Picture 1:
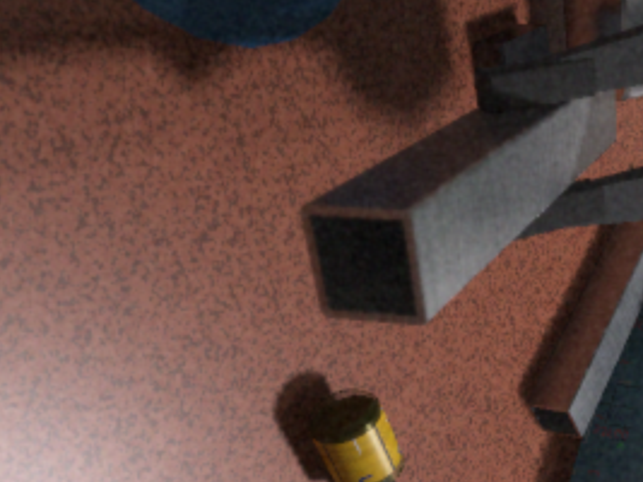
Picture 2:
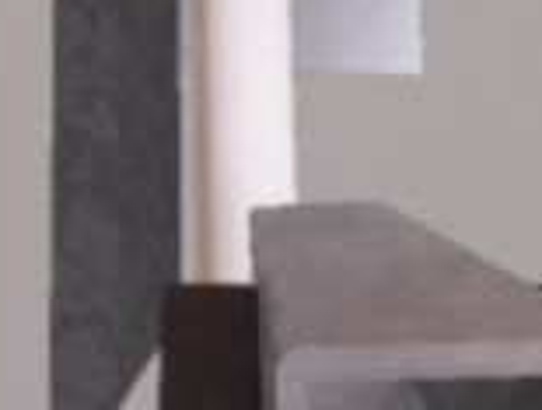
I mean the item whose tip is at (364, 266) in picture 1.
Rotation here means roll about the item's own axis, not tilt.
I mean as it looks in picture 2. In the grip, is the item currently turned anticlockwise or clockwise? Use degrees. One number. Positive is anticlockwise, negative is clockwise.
2
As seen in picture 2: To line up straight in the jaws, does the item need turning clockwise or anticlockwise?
Clockwise
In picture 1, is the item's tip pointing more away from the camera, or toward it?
Toward
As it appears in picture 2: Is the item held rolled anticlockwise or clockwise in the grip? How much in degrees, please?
Anticlockwise, 2°
